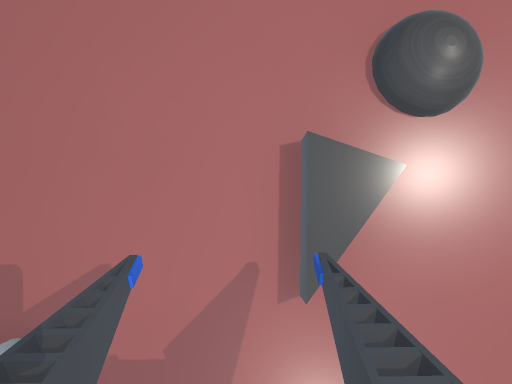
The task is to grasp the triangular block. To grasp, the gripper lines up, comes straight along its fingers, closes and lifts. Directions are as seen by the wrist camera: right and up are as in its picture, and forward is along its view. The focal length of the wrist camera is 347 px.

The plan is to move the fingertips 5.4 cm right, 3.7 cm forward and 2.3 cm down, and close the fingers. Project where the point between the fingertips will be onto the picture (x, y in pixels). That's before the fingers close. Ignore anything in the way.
(335, 288)

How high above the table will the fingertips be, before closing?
0.9 cm

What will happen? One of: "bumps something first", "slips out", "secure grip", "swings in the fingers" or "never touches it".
secure grip

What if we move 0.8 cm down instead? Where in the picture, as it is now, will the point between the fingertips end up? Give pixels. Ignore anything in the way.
(228, 277)
